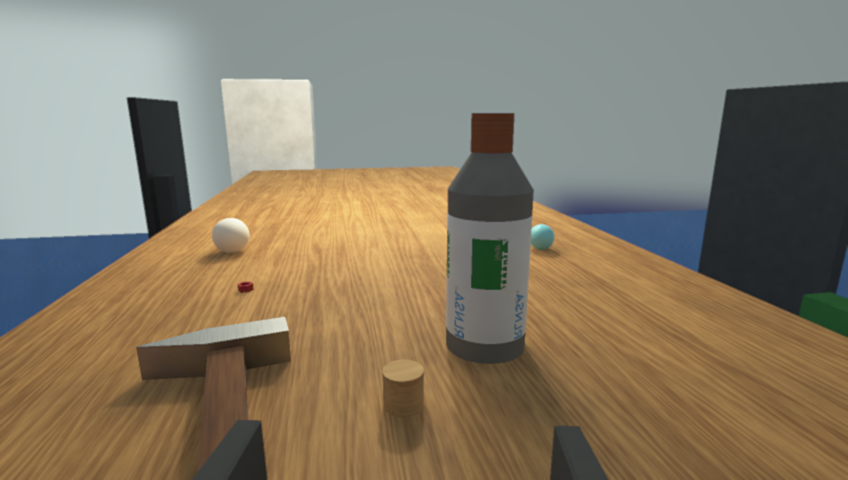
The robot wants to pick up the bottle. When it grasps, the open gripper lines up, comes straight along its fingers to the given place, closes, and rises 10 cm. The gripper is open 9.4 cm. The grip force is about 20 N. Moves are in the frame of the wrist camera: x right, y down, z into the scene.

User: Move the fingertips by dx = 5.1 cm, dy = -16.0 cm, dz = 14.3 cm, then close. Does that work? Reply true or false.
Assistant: false
